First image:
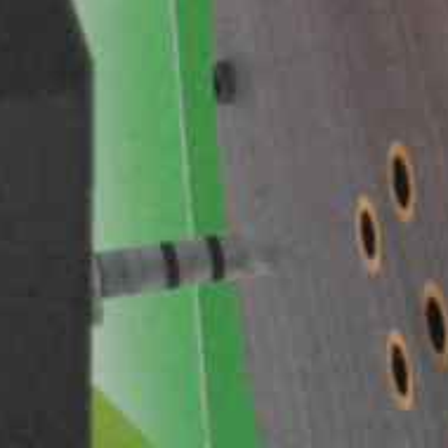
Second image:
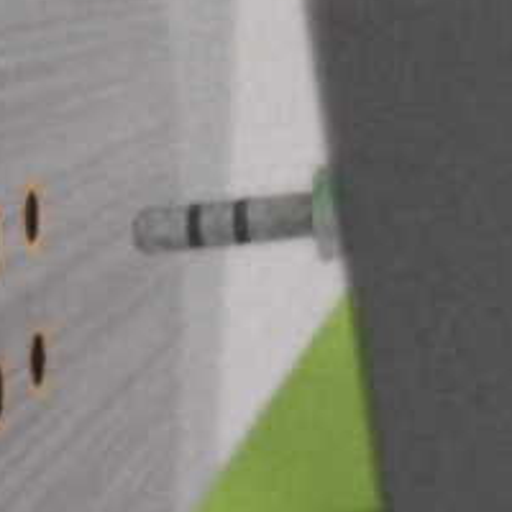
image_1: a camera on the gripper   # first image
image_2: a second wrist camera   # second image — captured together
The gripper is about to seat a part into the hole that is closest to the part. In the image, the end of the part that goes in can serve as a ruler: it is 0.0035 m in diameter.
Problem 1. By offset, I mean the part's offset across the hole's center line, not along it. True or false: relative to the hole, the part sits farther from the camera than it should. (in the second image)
False

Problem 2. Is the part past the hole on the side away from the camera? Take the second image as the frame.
No

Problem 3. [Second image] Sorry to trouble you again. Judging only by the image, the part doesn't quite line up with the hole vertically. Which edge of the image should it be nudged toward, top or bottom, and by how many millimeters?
Top, 1.8 mm

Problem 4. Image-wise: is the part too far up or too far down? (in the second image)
Too far down

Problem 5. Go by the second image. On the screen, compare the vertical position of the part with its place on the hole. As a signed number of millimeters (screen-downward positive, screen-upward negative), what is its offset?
+1.8 mm

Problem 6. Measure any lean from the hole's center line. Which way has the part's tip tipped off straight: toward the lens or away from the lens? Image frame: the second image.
Away from the lens, by 3°.

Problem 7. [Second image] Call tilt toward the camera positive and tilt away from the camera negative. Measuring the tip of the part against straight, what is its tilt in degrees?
-3°
